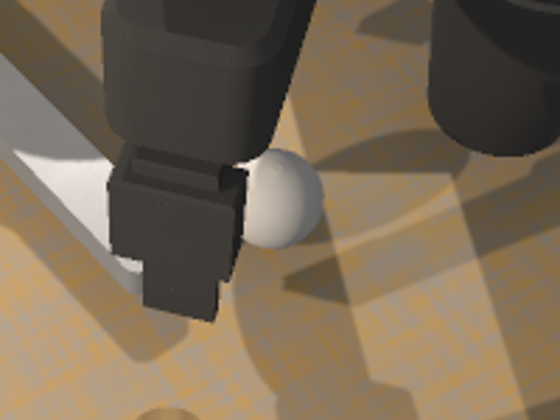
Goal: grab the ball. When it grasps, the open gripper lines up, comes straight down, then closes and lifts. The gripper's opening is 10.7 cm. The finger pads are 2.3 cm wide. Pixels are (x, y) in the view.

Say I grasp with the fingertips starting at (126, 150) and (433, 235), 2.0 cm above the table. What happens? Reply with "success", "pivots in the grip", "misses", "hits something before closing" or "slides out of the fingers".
success
